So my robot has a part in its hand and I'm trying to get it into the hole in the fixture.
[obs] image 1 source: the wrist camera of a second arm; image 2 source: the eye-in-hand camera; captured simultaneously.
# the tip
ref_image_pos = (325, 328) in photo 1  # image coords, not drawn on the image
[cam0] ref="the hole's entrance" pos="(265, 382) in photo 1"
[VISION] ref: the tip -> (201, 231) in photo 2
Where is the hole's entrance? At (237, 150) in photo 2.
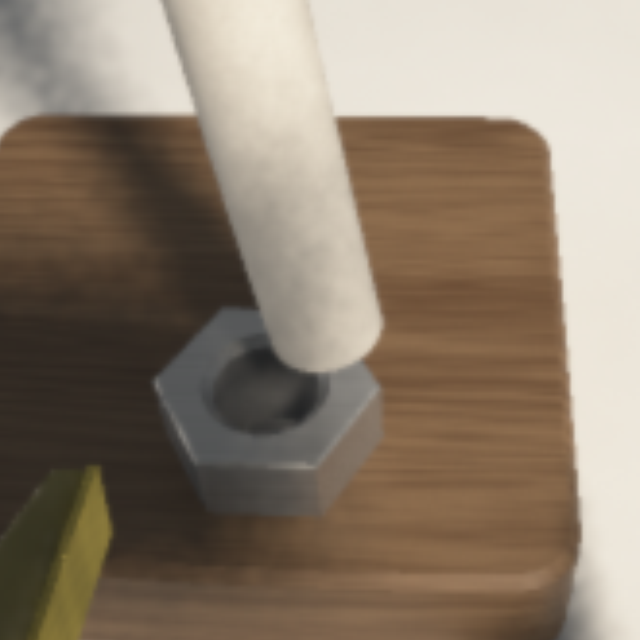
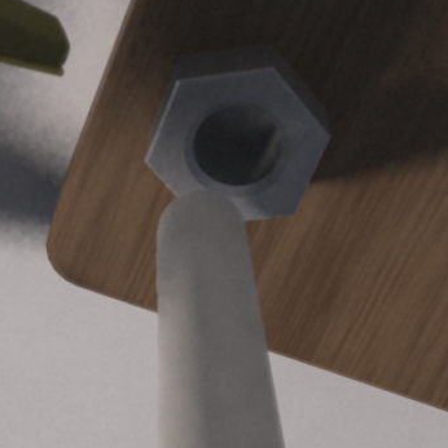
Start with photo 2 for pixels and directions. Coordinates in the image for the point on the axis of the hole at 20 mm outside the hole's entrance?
(236, 215)
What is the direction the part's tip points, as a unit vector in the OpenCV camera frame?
[-0.06, -0.36, 0.93]
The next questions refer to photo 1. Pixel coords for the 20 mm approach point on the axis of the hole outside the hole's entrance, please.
(246, 261)
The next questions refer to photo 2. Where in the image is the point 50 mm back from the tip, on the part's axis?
(217, 414)
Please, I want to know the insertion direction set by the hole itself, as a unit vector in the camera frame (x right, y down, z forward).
[0.00, -0.47, 0.88]
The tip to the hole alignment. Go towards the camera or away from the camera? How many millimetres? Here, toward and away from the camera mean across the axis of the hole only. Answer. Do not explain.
towards, 6.7 mm
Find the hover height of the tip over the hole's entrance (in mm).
12.1 mm
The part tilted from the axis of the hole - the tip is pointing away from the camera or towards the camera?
away
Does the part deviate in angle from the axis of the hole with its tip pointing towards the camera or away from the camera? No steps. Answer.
away
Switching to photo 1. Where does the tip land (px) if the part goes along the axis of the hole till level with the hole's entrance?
(332, 398)
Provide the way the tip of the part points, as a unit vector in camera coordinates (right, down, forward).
[0.12, 0.75, 0.65]
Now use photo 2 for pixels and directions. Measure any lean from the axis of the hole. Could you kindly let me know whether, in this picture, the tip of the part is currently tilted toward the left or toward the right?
The tip is tilted toward the left.
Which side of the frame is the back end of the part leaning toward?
Right
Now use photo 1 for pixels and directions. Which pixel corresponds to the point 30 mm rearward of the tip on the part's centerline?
(263, 103)
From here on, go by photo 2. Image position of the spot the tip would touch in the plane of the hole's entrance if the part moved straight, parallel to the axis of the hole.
(203, 192)
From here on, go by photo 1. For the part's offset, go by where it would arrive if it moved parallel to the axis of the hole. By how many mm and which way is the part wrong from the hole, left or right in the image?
7.3 mm right
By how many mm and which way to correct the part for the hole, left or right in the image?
7.3 mm left
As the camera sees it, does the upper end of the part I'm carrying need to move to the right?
Yes
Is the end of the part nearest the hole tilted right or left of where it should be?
right
